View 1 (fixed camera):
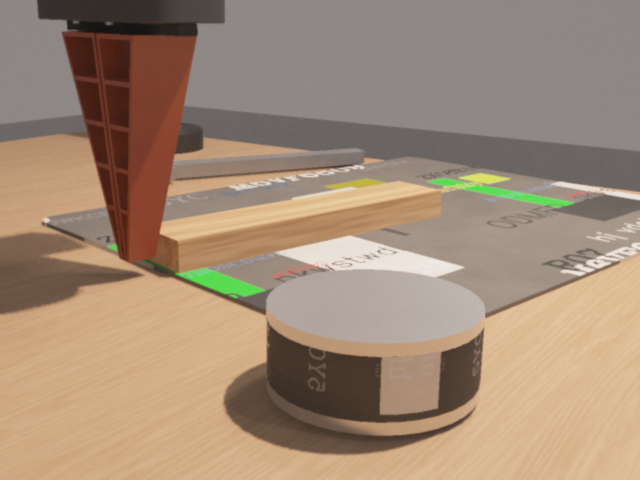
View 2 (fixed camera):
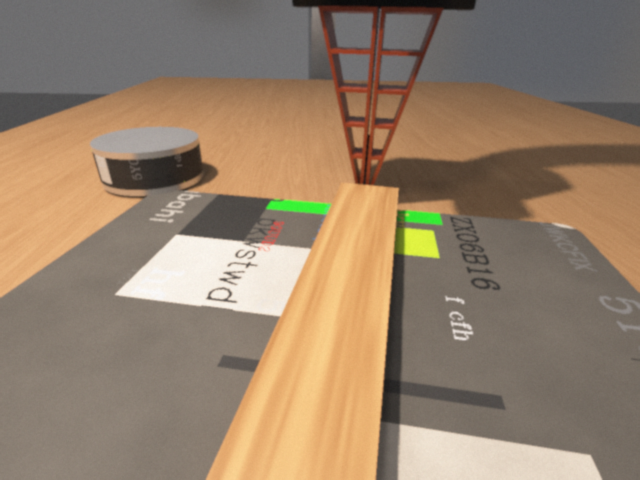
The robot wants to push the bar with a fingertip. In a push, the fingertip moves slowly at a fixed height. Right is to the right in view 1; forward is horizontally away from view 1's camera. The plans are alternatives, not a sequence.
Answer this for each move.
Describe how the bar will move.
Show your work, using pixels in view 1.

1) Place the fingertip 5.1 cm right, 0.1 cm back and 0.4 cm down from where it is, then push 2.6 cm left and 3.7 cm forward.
Center of mass: (305, 220)
Path: (227, 266) to (191, 247)
Looking along the push, its line passes 8.6 cm left of the center of mass.
Pushing on the left turns it clockwise.
Answer: It slides, and turns clockwise by about 15° (seen from above).

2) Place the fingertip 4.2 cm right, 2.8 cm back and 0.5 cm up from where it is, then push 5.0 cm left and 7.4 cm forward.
Center of mass: (305, 220)
Path: (205, 266) to (140, 229)
Looking along the push, its line passes 10.7 cm left of the center of mass.
Pushing on the left turns it clockwise.
Answer: It slides, and turns clockwise by about 25° (seen from above).

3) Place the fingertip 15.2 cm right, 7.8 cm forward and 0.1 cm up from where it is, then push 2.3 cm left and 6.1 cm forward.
Center of mass: (305, 220)
Path: (394, 225) to (355, 204)
Looking along the push, its line passes 5.1 cm right of the center of mass.
Pushing on the right turns it counterclockwise.
Answer: It slides, and turns counterclockwise by about 20° (seen from above).

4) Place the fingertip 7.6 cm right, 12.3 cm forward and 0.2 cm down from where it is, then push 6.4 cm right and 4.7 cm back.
Center of mass: (305, 220)
Path: (281, 212) to (376, 230)
Looking along the push, its line passes 1.7 cm left of the center of mass.
Pushing on the left turns it clockwise.
Answer: It slides, and turns clockwise by about 30° (seen from above).

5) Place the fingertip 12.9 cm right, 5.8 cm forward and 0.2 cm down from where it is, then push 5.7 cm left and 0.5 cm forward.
Center of mass: (305, 220)
Path: (361, 236) to (271, 233)
Looking along the push, its line passes 2.7 cm left of the center of mass.
Pushing on the left turns it clockwise.
Answer: It slides, and turns clockwise by about 10° (seen from above).

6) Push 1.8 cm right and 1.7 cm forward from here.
Center of mass: (305, 220)
Path: (137, 257) to (174, 250)
The line of the push goes through the center of mass.
That leaves almost no lever to turn it.
Answer: It slides along with almost no turn.
